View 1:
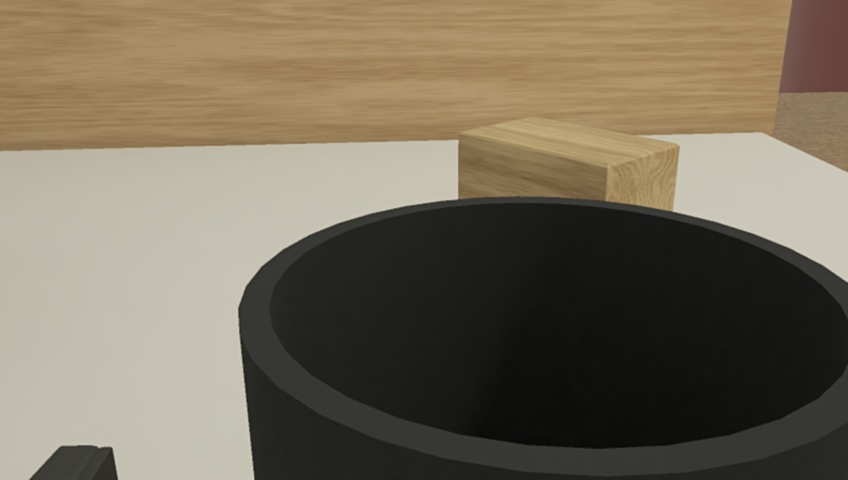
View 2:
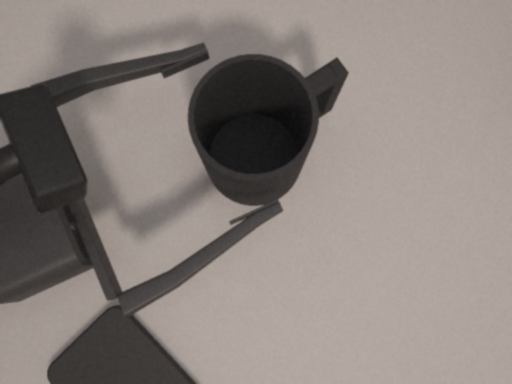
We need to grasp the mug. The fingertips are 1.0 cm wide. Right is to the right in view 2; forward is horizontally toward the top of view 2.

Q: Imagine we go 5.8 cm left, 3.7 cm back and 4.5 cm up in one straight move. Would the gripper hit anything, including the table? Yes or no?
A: No
